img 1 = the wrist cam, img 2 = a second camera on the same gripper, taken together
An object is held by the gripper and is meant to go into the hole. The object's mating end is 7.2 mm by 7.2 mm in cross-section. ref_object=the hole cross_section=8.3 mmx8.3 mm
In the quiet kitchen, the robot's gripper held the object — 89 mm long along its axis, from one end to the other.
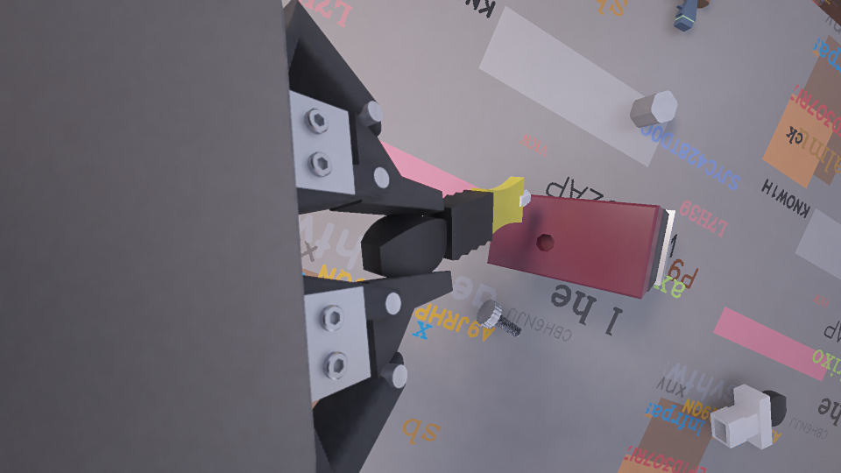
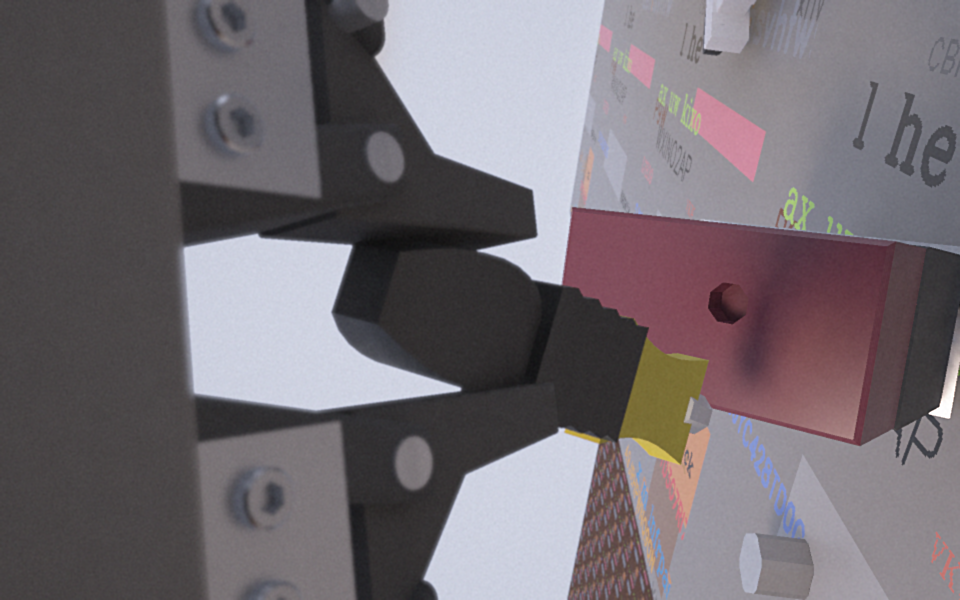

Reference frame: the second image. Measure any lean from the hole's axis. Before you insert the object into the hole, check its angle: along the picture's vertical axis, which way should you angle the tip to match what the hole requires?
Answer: Up
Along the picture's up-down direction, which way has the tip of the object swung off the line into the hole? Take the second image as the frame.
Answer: Downward
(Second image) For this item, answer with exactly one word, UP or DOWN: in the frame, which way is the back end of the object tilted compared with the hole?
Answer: UP
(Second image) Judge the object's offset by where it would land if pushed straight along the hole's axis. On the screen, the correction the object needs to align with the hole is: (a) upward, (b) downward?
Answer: (a) upward
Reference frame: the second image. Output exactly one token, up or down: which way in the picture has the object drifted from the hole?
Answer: down
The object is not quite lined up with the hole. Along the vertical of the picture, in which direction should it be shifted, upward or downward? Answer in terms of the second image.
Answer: Upward
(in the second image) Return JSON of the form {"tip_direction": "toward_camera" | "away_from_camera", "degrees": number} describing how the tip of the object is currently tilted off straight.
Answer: {"tip_direction": "away_from_camera", "degrees": 5}
